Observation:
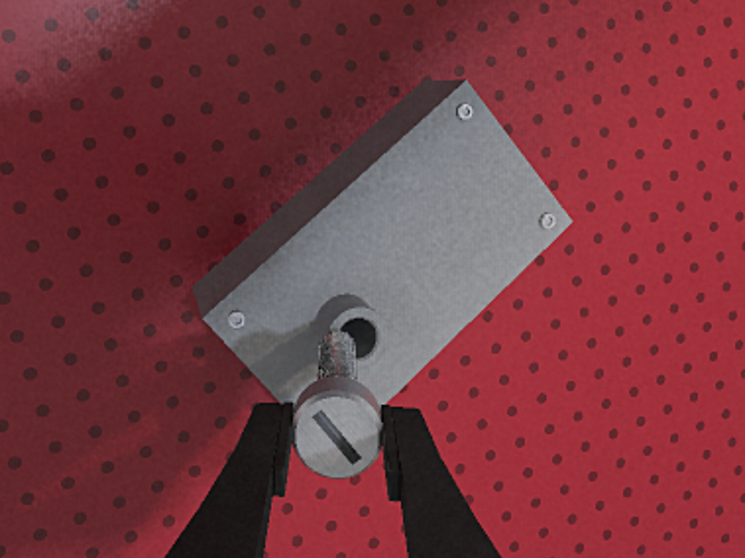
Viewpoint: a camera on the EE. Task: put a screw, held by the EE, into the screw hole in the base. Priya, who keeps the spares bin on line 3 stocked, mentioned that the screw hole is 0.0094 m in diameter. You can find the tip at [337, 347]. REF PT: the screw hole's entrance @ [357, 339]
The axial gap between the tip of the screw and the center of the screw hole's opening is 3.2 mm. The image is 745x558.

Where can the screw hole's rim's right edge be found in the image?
[377, 337]

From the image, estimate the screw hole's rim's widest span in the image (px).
42 px

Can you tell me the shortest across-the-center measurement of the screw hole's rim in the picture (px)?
38 px

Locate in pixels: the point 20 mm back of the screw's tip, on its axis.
[337, 386]

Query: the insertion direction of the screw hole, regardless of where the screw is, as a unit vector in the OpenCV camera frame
[-0.24, -0.06, 0.97]

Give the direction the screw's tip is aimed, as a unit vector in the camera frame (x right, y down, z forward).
[0.06, -0.06, 1.00]

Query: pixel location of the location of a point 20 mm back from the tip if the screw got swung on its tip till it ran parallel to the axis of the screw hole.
[368, 384]

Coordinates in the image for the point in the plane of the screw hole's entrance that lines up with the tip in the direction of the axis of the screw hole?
[333, 342]

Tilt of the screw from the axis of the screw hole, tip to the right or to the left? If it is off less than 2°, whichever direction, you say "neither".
right

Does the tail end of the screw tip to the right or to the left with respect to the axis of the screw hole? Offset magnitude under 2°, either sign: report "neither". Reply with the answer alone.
left

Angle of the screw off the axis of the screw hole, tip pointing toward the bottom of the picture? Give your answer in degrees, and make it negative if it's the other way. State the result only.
-0.3
